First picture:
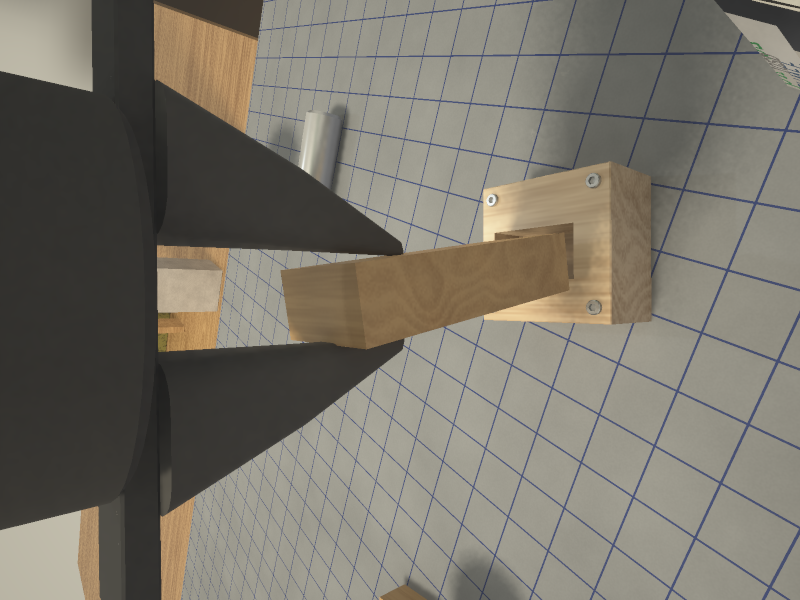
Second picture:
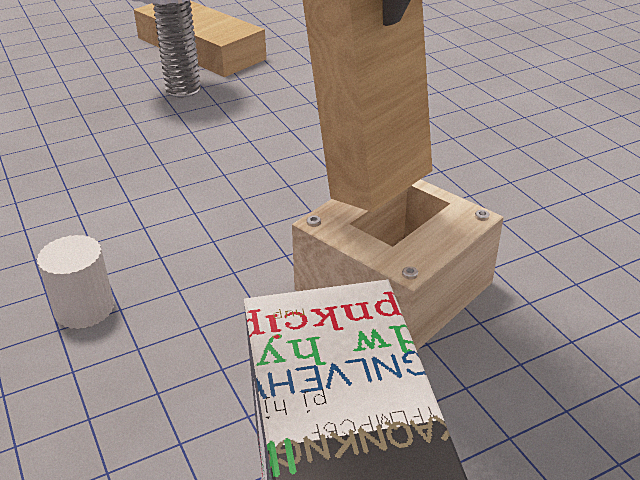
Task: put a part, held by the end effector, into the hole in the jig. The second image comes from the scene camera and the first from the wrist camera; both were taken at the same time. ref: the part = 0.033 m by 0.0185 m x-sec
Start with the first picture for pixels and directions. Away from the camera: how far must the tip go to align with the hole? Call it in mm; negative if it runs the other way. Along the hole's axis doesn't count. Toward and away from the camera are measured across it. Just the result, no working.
+6.1
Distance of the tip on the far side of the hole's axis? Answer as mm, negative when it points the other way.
-6.1
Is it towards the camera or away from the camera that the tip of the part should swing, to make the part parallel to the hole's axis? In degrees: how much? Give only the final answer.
towards, 1°
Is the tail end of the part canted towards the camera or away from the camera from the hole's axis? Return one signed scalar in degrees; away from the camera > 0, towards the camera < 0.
-1
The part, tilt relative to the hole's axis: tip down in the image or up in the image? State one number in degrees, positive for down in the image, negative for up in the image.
-9
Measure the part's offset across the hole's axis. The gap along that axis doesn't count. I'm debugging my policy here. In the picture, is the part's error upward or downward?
Downward
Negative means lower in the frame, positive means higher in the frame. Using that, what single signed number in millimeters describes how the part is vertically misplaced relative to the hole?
-3.8 mm
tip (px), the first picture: (523, 264)
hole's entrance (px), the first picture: (531, 254)
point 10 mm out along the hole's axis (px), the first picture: (515, 252)
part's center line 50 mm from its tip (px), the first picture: (418, 285)
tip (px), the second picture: (382, 184)
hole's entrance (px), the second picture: (400, 213)
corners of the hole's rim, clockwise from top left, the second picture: (348, 224), (407, 183), (450, 203), (392, 246)
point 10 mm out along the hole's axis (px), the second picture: (402, 190)
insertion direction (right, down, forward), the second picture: [0.01, 0.79, 0.61]
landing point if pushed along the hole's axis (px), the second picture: (380, 215)
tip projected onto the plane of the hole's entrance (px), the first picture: (544, 266)
